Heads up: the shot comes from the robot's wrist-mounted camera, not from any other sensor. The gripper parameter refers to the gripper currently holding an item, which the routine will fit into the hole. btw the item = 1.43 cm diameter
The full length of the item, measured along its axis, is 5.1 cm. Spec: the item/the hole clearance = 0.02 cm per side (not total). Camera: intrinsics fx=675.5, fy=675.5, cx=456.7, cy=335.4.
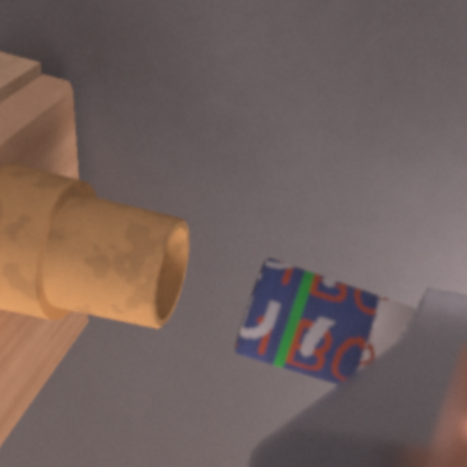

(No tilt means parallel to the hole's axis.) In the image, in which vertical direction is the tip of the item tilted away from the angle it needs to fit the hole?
Up
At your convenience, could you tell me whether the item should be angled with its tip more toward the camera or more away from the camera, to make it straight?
Away
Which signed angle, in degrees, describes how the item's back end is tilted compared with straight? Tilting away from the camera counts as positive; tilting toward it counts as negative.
+4°
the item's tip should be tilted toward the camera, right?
no
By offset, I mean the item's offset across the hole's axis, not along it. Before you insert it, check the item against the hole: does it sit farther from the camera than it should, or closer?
Closer
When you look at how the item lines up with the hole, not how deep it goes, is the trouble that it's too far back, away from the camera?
No
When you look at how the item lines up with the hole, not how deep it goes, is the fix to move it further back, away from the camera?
Yes
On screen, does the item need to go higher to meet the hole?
Yes
